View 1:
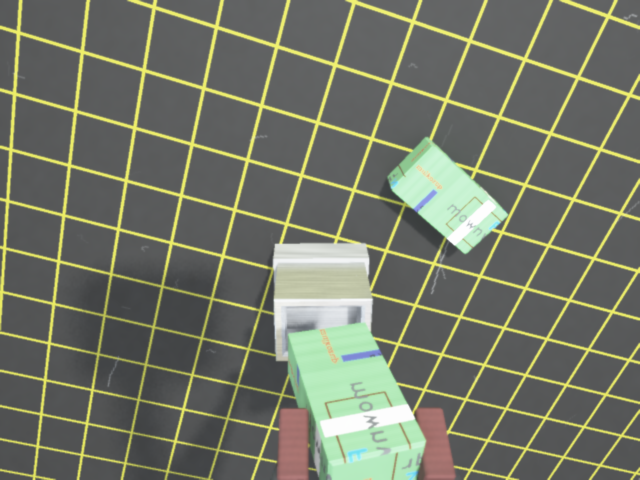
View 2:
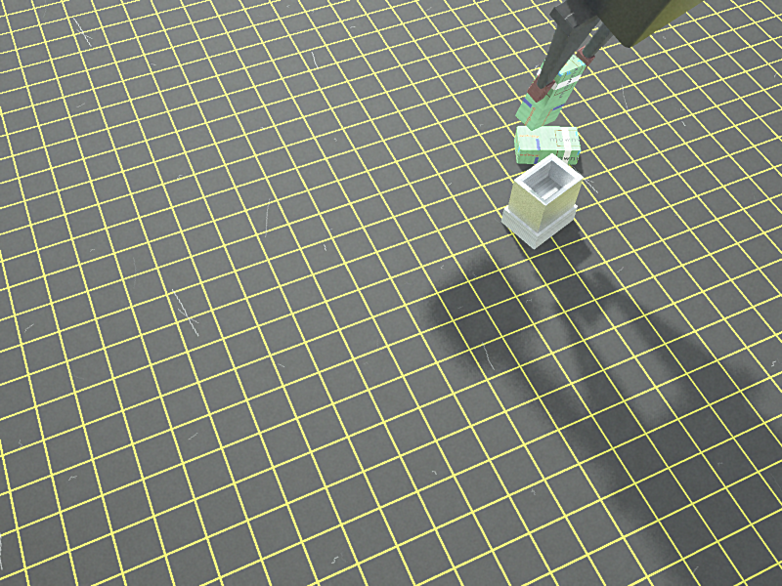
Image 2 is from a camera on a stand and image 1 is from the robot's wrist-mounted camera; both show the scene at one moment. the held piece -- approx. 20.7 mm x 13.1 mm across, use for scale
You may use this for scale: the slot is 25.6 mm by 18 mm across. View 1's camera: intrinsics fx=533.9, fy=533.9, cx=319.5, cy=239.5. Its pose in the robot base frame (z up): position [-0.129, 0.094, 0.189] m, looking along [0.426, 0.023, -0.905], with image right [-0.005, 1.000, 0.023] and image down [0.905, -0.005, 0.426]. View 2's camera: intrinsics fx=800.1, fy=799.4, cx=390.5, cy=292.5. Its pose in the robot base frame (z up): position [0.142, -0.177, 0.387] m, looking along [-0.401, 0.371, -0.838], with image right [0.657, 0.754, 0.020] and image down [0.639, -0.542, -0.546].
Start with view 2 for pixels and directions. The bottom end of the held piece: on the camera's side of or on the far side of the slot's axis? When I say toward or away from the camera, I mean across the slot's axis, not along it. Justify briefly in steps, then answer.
View 2: tip at (534, 119), slot at (549, 178)
View 1: tip at (325, 345), slot at (323, 331)
Let g be the gap along the axis, d the offset away from view 2's camera, and s the offset to the right in view 2
s ≈ -15.9 mm
In view 2 it looks 29.3 mm out along the axis: 0.68 g + 0.73 d + 0.02 s = 29.3
In view 1 it looks 3.6 mm out along the axis: 0.57 g - 0.41 d + 0.71 s = 3.6
Solving: g = 33.1 mm, d = 9.7 mm
Answer: far side

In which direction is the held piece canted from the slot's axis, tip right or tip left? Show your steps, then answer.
Tip at (534, 119)
30 mm back along its center line: (558, 76)
If it were straight, that would be at (544, 77)
The difference has a component of 13.0 px right
At about 1.94 px/mm, that's 13.0 / 1.94 = 6.7 mm
Its back end leans asin(6.7 / 30) = 13° that way, so its tip points left
Answer: left

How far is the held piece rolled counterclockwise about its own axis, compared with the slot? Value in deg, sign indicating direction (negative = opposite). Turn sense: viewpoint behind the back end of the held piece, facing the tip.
-1

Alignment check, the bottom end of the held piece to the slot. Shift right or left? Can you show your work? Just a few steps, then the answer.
Tip at (534, 119), slot at (549, 178)
Gap along the axis ≈ 33.0 mm
Pushed straight in, it lands at (525, 160)
Its miss has a component of 27.7 px left
Scale that way ≈ 1.74 px/mm
Offset = 27.7 / 1.74 = 15.9 mm
Answer: right

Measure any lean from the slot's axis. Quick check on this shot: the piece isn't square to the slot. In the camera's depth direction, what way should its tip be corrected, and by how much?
Away from the camera, 8°
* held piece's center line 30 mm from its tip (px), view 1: (361, 437)
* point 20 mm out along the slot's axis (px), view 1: (324, 369)
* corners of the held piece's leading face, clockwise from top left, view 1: (290, 333), (361, 322), (358, 355), (290, 366)
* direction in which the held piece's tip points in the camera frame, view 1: [-0.26, -0.51, 0.82]
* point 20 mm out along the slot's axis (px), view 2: (555, 154)
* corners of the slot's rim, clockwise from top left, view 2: (522, 180), (552, 158), (575, 176), (545, 198)
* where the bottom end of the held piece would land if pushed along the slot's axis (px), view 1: (322, 283)

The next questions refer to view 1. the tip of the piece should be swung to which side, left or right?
right

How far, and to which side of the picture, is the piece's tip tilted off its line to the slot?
13° to the left
